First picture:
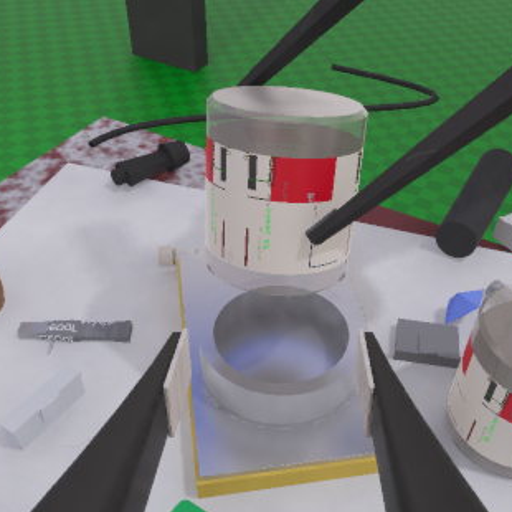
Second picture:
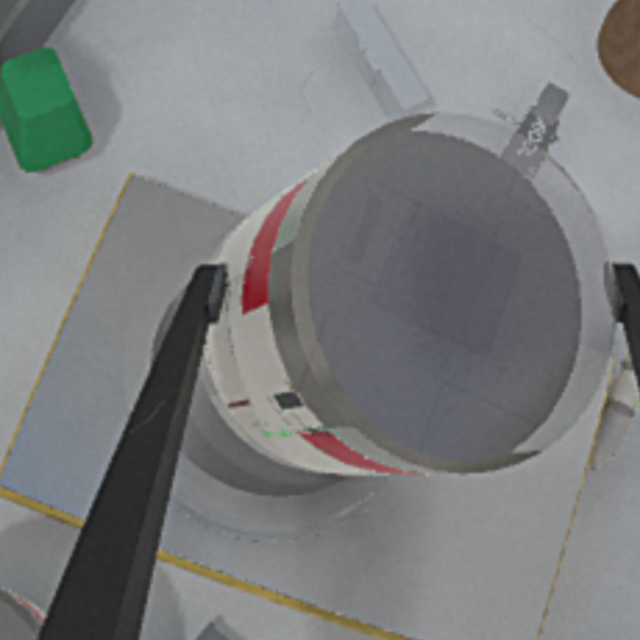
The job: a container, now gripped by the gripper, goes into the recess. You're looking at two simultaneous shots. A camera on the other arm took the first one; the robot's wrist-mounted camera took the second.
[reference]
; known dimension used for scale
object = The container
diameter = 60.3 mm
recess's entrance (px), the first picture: [281, 330]
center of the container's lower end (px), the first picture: [276, 265]
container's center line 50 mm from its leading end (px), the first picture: [284, 147]
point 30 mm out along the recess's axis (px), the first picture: [283, 281]
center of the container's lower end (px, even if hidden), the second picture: [326, 333]
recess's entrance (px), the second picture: [278, 369]
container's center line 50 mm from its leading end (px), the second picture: [425, 302]
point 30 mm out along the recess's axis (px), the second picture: [290, 334]
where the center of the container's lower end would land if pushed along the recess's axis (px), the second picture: [308, 372]
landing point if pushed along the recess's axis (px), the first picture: [274, 320]

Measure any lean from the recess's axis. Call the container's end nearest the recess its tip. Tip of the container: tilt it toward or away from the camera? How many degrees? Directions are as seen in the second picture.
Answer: Toward, 4°

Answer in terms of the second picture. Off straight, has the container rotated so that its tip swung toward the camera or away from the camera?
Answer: Away from the camera

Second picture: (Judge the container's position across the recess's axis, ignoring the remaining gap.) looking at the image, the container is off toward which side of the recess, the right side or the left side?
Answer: the right side

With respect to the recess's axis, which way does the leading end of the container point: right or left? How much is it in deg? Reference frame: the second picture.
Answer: left, 15 deg

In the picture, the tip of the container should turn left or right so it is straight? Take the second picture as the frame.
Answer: right

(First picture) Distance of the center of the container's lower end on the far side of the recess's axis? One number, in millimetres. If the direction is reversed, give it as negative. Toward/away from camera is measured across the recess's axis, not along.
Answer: 6.5

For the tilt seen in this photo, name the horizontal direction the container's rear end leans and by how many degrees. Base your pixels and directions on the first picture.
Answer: Right, 2°

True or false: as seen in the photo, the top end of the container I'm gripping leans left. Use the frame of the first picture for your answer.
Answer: False
